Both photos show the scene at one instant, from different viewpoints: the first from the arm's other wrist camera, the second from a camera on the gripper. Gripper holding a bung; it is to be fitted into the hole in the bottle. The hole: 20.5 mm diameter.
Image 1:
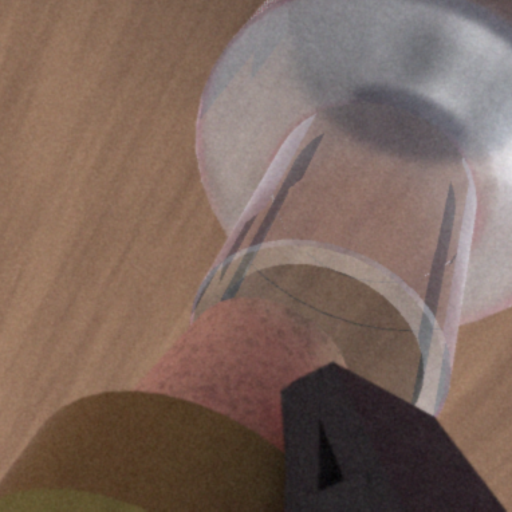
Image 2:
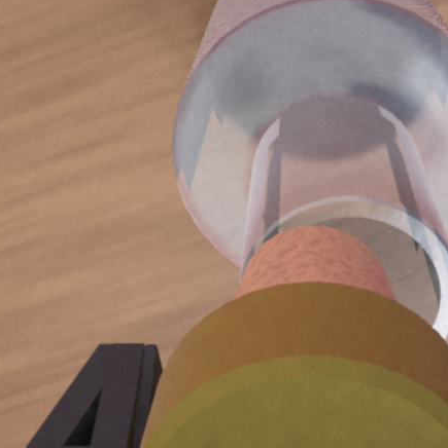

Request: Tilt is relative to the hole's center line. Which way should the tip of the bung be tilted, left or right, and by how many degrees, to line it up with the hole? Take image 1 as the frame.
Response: Left, 2 degrees

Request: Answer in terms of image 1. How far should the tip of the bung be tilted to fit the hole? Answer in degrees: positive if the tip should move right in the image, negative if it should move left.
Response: -2°

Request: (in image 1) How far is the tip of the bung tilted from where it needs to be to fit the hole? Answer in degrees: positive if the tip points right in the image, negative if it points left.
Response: +2°

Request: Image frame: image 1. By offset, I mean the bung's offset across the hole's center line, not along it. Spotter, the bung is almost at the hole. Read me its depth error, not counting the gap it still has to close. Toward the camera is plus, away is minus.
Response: -2.5 mm

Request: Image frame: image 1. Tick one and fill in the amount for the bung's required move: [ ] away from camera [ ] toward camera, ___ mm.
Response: Toward camera, 2.5 mm

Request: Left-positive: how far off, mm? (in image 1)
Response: 3.7 mm
